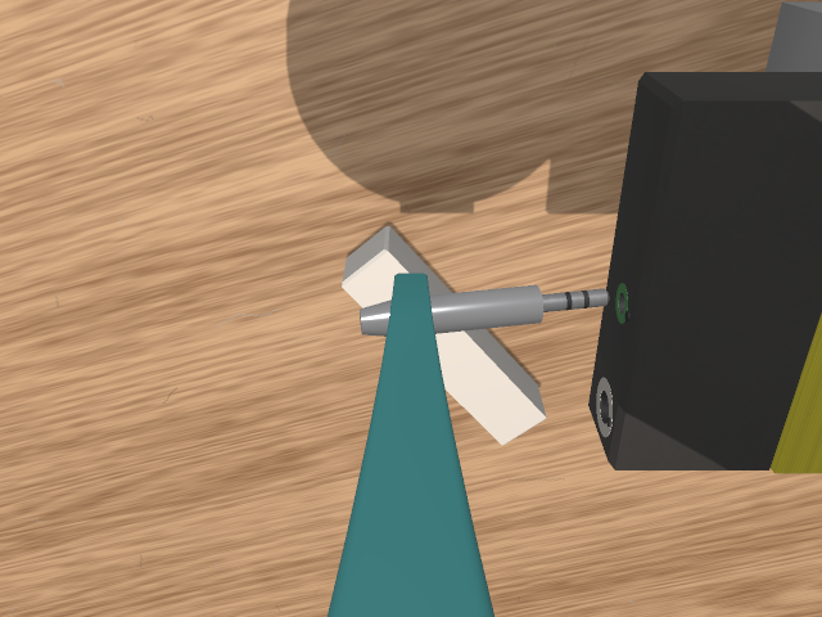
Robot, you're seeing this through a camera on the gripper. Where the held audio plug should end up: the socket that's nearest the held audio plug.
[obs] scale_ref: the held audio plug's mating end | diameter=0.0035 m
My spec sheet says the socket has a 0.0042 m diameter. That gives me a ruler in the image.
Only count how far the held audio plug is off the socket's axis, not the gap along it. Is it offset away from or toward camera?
Away
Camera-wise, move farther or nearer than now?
Nearer
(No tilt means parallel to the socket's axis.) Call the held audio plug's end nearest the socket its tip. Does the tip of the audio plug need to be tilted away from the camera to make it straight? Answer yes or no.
no
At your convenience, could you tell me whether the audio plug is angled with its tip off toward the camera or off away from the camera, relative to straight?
Away
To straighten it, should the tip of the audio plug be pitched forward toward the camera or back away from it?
The tip should be pitched forward toward the camera.
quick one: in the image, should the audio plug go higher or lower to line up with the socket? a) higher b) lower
b
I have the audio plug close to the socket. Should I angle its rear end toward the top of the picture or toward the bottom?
Top
